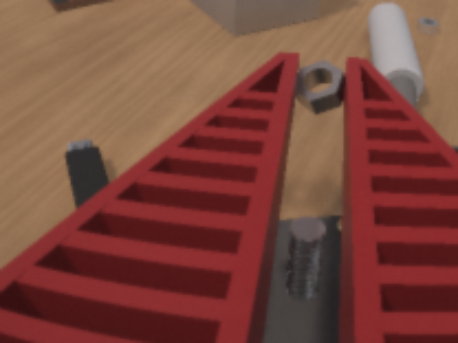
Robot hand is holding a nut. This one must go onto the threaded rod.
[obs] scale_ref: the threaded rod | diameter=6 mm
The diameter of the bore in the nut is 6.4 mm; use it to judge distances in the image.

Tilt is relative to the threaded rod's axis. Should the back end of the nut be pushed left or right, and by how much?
Right, 17°
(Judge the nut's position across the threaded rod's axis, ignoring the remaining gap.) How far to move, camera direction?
36.0 mm toward the camera.
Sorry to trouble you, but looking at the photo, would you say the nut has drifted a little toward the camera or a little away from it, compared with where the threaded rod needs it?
away
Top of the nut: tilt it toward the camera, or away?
Away
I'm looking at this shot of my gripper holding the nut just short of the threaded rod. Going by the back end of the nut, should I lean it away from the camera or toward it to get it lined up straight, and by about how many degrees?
Away from the camera, 22°
